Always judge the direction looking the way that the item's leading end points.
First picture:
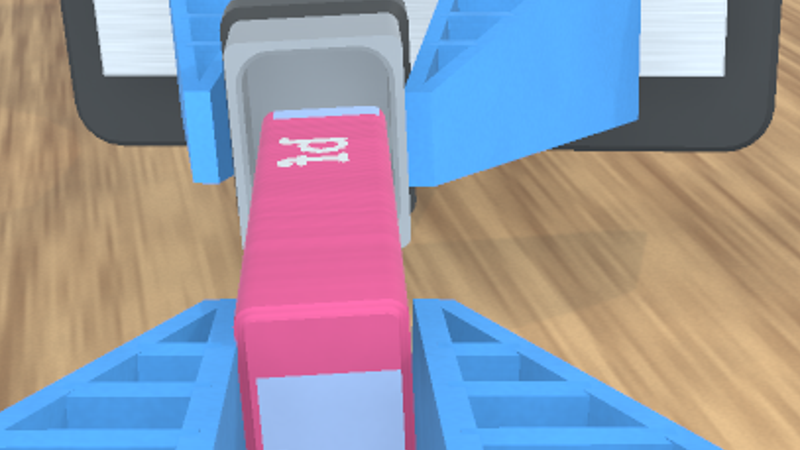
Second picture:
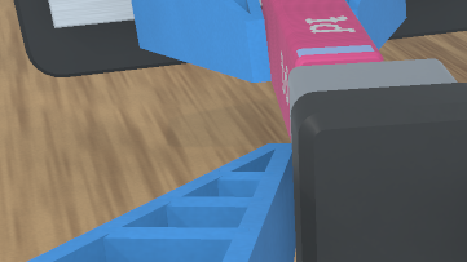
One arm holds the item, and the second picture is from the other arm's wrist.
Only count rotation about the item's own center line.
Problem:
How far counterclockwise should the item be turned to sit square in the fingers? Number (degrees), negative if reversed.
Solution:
-3.8
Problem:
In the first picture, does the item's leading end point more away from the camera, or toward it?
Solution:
Away
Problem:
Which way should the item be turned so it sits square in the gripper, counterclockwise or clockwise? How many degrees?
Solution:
3.8 deg clockwise
